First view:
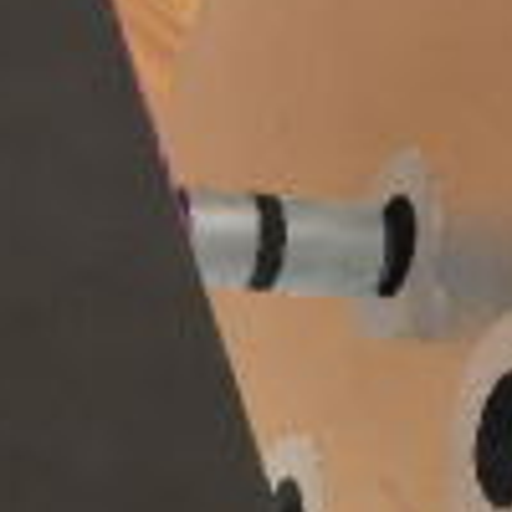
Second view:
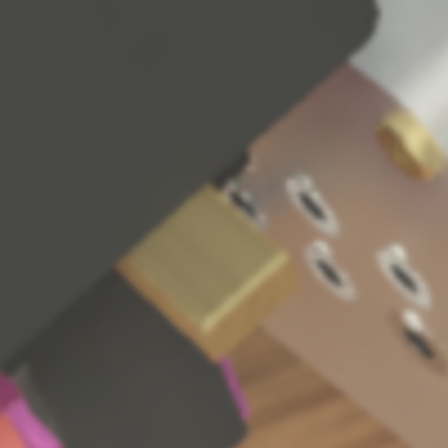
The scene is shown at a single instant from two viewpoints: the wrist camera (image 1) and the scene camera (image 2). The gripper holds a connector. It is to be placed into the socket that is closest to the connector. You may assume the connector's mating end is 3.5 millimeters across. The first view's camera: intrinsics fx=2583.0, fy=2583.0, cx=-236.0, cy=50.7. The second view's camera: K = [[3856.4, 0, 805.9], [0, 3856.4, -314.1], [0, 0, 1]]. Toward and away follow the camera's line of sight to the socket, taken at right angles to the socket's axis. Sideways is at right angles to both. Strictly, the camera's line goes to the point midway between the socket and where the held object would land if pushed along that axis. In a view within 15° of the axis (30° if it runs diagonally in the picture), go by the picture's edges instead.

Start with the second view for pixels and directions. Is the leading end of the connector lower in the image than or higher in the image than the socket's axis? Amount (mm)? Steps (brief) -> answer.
Tip at (244, 210), socket at (242, 204)
Gap along the axis ≈ 0.3 mm
Pushed straight in, it lands at (246, 208)
Its miss has a component of 5.4 px toward the bottom of the picture
Scale that way ≈ 9.86 px/mm
Offset = 5.4 / 9.86 = 0.5 mm
Final answer: Lower, 0.5 mm
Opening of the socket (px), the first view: (393, 246)
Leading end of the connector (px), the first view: (380, 252)
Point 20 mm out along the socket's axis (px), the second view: (97, 339)
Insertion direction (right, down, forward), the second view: [0.65, -0.60, 0.46]
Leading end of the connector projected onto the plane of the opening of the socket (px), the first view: (387, 253)

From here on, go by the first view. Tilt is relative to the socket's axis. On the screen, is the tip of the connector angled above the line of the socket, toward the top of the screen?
Yes

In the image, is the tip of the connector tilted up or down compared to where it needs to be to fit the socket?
up

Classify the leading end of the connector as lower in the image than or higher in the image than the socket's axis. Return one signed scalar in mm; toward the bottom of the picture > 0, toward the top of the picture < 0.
+0.3
